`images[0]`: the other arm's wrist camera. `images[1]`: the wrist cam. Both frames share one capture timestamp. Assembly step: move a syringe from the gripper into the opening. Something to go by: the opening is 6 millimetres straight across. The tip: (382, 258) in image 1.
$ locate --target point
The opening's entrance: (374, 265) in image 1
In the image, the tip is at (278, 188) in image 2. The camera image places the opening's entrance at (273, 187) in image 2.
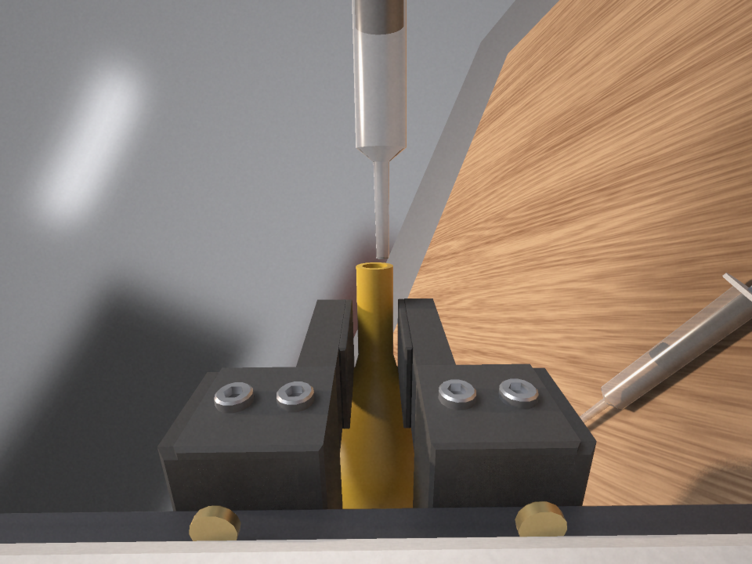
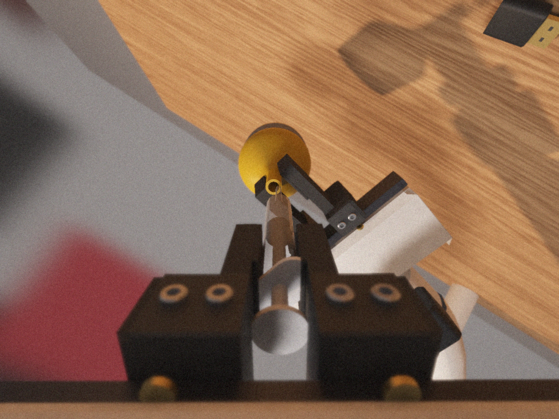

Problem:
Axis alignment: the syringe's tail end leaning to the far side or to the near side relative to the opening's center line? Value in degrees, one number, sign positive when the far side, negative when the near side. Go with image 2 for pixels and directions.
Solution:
0.5
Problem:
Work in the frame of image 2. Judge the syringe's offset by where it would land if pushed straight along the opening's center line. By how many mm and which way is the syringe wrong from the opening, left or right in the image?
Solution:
2.7 mm right
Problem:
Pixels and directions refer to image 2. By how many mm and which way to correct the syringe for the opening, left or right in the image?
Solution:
2.7 mm left
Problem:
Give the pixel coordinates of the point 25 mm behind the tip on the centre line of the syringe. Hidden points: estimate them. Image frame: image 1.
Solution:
(381, 146)
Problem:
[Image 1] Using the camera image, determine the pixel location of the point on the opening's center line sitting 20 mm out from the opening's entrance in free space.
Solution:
(373, 179)
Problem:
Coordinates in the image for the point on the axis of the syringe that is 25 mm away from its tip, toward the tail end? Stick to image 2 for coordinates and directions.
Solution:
(278, 205)
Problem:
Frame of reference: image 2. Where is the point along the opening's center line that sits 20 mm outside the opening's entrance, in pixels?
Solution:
(273, 199)
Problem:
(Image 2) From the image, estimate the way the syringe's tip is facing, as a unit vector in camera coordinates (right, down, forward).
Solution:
[0.00, -0.38, 0.93]
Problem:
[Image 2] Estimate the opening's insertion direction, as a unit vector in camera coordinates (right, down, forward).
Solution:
[0.00, -0.37, 0.93]
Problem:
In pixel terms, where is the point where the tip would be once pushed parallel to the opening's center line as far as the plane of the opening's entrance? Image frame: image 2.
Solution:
(278, 187)
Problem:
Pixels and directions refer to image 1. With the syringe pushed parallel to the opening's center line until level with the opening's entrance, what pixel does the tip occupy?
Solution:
(382, 267)
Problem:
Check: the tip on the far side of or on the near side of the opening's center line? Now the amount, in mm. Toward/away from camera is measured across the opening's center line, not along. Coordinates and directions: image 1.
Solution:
1.9 mm to the near side
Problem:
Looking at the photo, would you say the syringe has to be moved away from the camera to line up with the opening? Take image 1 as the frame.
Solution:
Yes
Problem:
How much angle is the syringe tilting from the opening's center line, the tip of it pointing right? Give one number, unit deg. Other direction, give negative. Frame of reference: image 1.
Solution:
0.2
